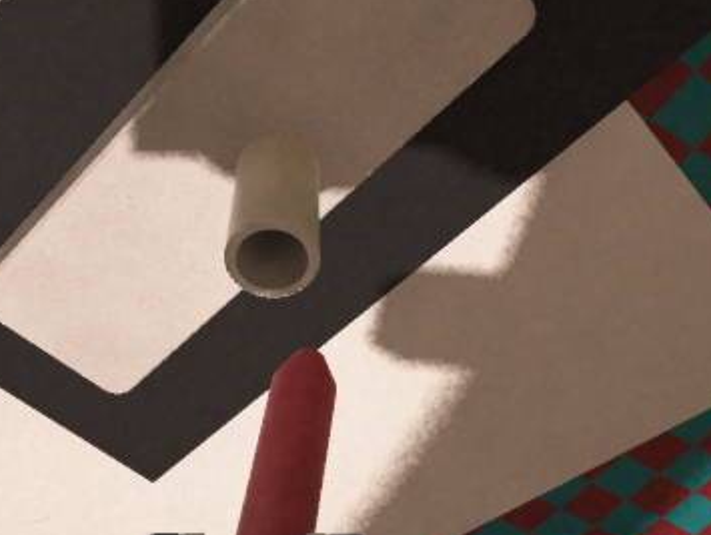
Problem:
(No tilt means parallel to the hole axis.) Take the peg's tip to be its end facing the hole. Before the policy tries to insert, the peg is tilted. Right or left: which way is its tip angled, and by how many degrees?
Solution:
Right, 7 degrees
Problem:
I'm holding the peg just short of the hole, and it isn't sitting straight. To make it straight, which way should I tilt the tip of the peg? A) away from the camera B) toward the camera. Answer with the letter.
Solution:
A
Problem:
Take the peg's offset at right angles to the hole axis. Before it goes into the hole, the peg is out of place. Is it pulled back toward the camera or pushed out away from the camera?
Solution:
Pushed out
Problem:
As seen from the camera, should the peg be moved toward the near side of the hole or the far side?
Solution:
near
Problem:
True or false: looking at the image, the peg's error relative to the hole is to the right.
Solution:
True
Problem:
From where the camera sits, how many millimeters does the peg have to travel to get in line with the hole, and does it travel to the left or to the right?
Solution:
6.0 mm, to the left
